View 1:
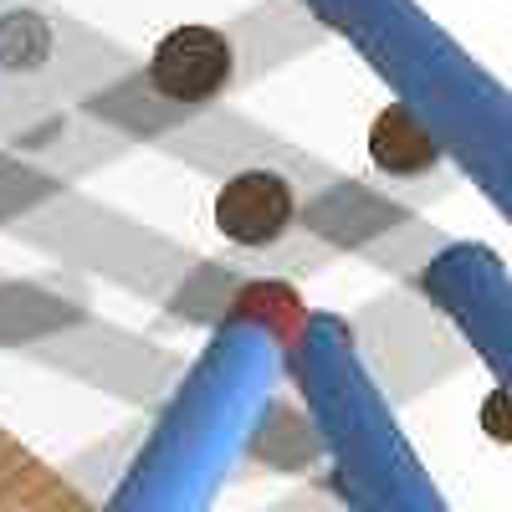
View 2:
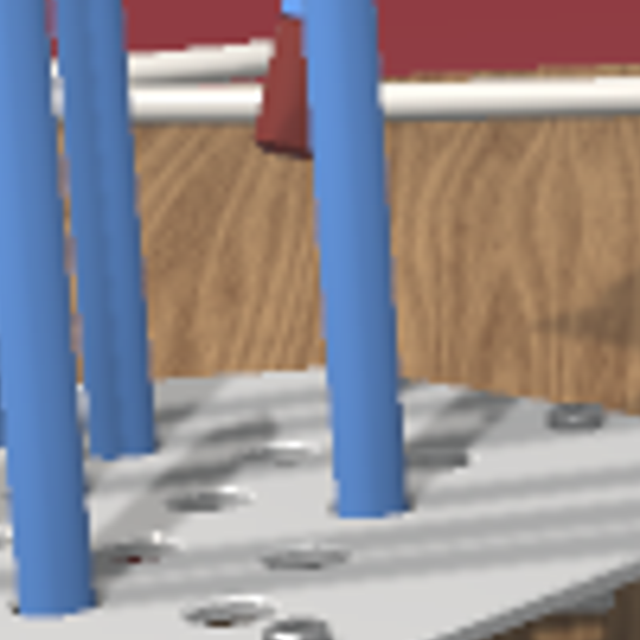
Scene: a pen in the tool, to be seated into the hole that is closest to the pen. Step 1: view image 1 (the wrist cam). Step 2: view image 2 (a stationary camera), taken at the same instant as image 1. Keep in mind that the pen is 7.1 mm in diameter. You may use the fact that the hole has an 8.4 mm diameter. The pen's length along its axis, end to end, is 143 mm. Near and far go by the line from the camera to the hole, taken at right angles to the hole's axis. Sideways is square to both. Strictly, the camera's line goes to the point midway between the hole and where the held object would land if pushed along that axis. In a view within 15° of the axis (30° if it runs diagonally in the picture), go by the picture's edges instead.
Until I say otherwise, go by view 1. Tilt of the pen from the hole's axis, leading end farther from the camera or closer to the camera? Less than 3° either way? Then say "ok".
Farther

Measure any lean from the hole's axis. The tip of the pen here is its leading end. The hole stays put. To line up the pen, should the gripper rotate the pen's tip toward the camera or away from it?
Rotate the tip 11.5° toward the camera.

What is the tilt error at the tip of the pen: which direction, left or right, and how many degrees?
Right, 17.5°

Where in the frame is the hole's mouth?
(254, 210)

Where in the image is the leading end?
(271, 310)

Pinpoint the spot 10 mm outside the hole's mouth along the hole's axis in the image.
(271, 239)

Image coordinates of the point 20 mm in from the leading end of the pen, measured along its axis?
(229, 382)

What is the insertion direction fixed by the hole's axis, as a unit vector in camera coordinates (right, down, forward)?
[-0.01, -0.42, 0.91]

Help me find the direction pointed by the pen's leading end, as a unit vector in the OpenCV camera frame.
[0.35, -0.39, 0.85]

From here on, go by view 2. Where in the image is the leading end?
(284, 155)

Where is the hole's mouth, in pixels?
(277, 453)

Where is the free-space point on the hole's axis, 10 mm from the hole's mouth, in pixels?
(270, 360)

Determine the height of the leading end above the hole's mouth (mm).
31.0

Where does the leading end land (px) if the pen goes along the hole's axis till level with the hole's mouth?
(304, 444)

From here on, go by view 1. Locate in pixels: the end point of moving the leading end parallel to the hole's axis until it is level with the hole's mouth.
(217, 211)
